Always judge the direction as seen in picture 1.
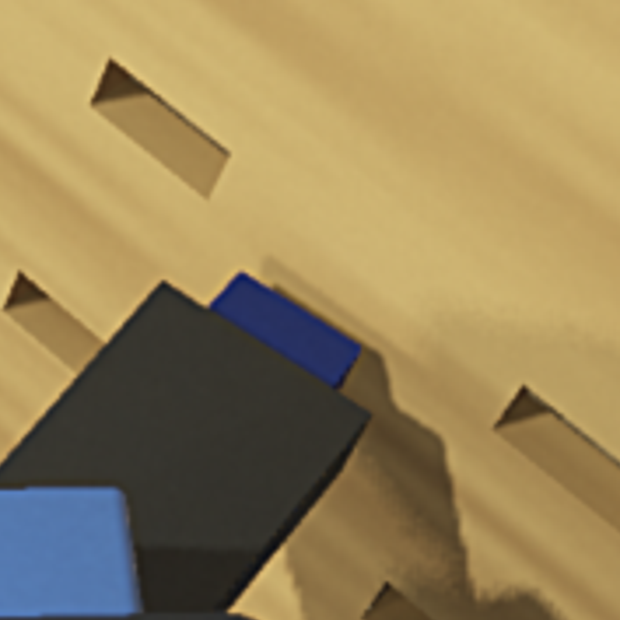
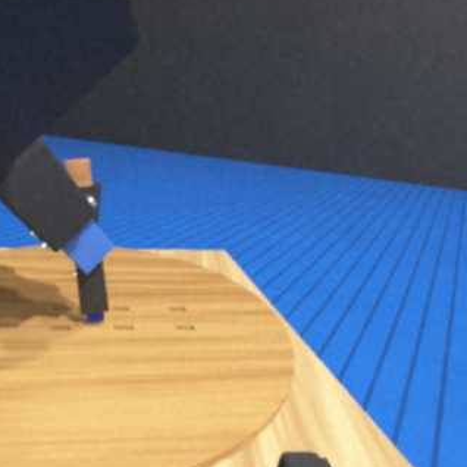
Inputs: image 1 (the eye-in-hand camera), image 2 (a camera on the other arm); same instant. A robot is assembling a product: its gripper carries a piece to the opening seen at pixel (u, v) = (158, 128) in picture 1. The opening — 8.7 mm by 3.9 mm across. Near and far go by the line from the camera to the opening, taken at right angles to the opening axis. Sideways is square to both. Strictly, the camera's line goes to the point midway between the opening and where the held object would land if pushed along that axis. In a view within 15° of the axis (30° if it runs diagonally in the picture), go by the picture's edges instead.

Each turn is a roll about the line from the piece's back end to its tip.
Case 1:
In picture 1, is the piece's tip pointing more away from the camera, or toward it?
away
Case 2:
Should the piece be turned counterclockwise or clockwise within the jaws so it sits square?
counterclockwise
